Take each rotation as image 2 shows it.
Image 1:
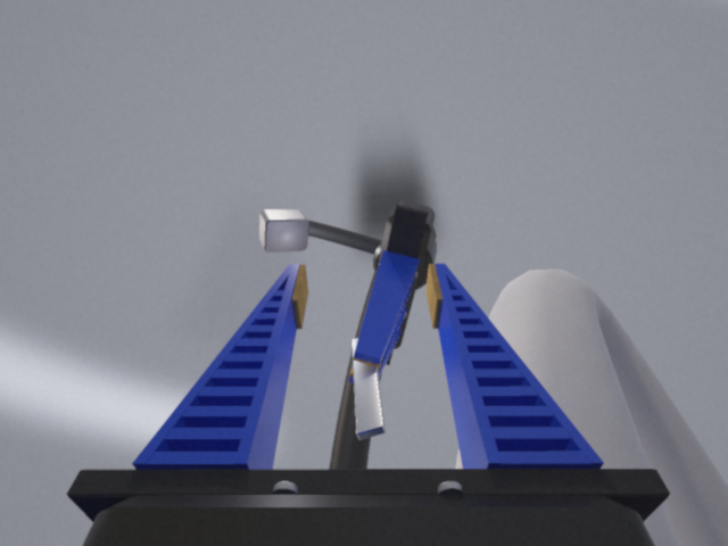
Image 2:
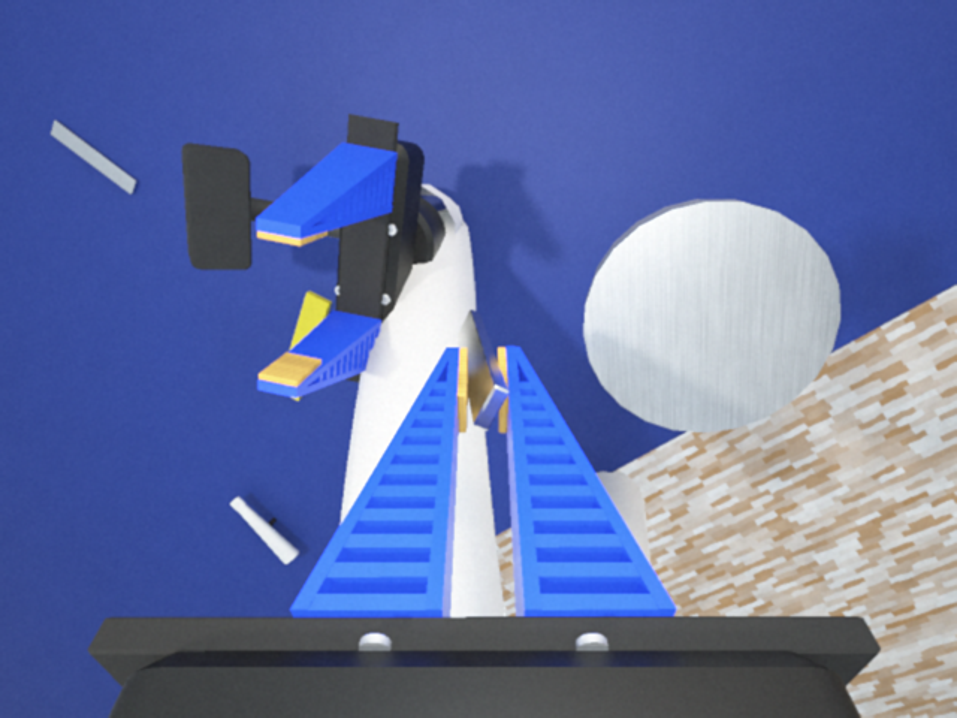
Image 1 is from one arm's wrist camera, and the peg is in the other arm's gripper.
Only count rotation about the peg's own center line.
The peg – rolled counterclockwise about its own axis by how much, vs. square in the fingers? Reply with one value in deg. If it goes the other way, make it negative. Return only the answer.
-27
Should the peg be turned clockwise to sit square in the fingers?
No
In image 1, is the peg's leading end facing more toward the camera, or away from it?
Toward
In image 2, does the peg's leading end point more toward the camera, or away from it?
Away
